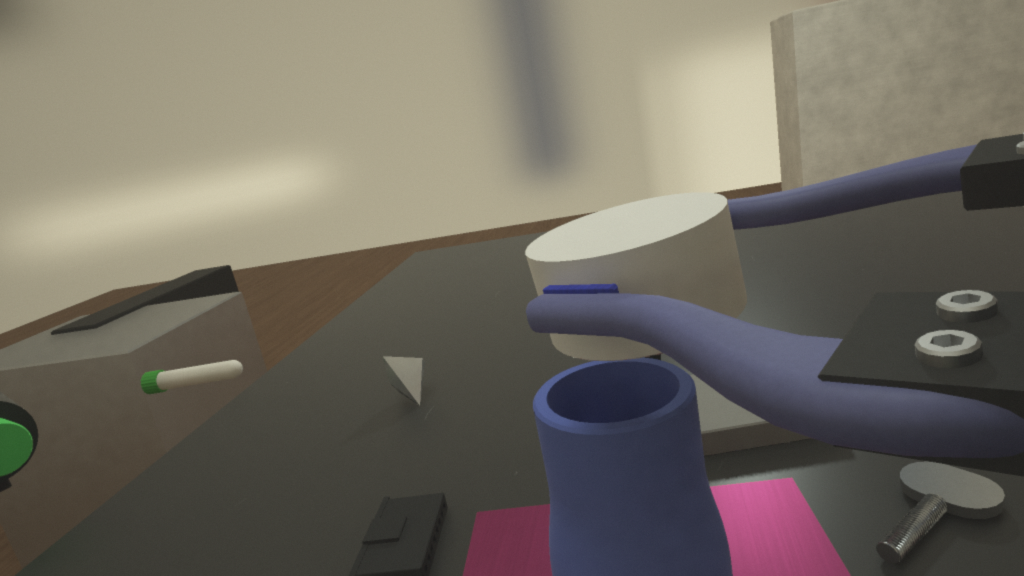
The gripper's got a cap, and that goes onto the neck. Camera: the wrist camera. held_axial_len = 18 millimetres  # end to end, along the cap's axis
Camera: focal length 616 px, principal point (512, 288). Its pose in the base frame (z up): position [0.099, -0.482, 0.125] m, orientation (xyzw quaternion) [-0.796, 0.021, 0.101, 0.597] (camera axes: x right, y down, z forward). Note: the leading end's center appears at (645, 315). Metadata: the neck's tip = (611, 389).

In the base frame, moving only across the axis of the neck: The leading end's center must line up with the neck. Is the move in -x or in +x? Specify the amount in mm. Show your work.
Move right ≈ -8.2 mm, along [1.00, -0.03, 0.00]
Move away from the camera ≈ -0.6 mm, along [0.03, 1.00, 0.00]
x: -8.2 × 1.0 + -0.6 × 0.03 = -8.2 mm
Final answer: -x, 8.2 mm
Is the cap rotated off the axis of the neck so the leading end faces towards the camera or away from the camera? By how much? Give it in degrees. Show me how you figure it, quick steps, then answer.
If it were straight, the cap would be seen about 70° from end-on
It's seen about 69° from end-on
Its tail end leans 70 - 69 = 1° towards the camera, so its leading end points away from the camera
Final answer: Away, 1°
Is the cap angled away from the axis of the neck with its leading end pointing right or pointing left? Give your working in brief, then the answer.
Leading end at (645, 315)
10 mm back along its center line: (632, 265)
If it were straight, that would be at (638, 264)
The difference has a component of 5.9 px left
At about 5.67 px/mm, that's 5.9 / 5.67 = 1.0 mm
Its tail end leans asin(1.0 / 10) = 6° that way, so its leading end points right
Final answer: Right
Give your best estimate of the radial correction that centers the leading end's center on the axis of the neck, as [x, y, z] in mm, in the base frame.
[-8.2, -0.3, 0.0]
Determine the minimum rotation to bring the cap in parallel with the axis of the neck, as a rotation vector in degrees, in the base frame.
[-1, 6, 0]
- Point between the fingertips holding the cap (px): (611, 260)
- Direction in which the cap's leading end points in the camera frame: [0.29, 0.92, 0.26]
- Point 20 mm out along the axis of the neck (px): (595, 290)
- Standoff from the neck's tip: 13.6 mm
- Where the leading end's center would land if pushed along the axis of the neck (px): (654, 382)
